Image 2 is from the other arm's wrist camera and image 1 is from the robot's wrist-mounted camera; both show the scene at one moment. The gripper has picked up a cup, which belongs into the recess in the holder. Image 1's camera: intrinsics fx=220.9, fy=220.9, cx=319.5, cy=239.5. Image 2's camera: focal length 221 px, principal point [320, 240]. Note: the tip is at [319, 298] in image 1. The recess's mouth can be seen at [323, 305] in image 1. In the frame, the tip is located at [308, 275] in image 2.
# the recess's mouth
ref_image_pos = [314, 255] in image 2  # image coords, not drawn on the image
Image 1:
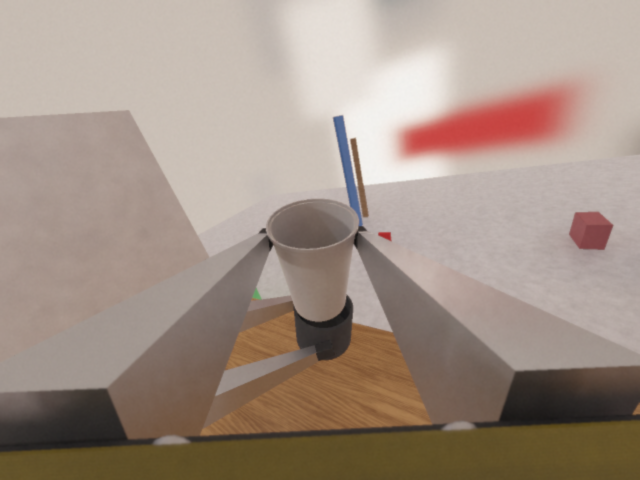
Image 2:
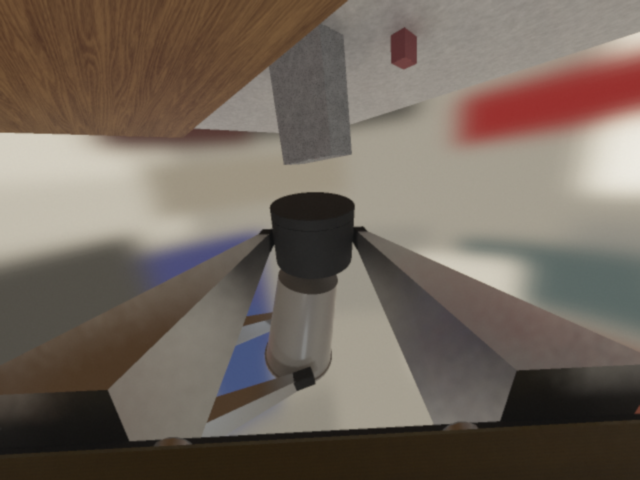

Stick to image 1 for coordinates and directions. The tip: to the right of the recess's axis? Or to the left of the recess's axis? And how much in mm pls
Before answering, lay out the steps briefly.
Tip at [319, 298], recess at [323, 305]
Gap along the axis ≈ 14.2 mm
Pushed straight in, it lands at [319, 310]
Its miss has a component of 3.7 px to the left
Scale that way ≈ 1.14 px/mm
Offset = 3.7 / 1.14 = 3.2 mm
Answer: 3.2 mm left
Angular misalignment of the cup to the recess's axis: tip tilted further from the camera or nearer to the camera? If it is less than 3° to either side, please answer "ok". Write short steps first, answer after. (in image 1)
If it were straight, the cup would be seen about 47° from end-on
It's seen about 37° from end-on
Its tail end leans 47 - 37 = 10° nearer to the camera, so its tip points further from the camera
Answer: further
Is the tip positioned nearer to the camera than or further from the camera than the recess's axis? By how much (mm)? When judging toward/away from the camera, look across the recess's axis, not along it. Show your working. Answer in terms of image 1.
Image 1: tip at [319, 298], recess at [323, 305]
Image 2: tip at [308, 275], recess at [314, 255]
Let g be the gap along the axis, d the offset away from image 1's camera, and s the offset to the right in image 1
s ≈ -3.3 mm
In image 1 it looks 6.1 mm out along the axis: 0.7 g + 0.71 d + 0.01 s = 6.1
In image 2 it looks 14.4 mm out along the axis: 0.85 g - 0.13 d - 0.52 s = 14.4
Solving: g = 14.1 mm, d = -5.3 mm
Answer: 5.3 mm nearer
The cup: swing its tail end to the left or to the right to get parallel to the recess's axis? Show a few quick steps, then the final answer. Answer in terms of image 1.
Tip at [319, 298]
50 mm back along its center line: [315, 253]
If it were straight, that would be at [318, 246]
The difference has a component of 3.3 px to the left
At about 1.4 px/mm, that's 3.3 / 1.4 = 2.4 mm
Its tail end leans asin(2.4 / 50) = 3° that way, so its tip points to the right
Answer: right
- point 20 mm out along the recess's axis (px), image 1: [323, 288]
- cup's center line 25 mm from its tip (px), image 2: [305, 303]
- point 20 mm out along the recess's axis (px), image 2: [314, 278]
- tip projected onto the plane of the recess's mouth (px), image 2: [307, 259]
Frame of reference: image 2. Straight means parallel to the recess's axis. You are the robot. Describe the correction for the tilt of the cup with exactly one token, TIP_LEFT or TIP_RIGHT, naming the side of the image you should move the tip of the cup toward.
TIP_LEFT
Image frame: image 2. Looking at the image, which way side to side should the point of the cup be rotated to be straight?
Left
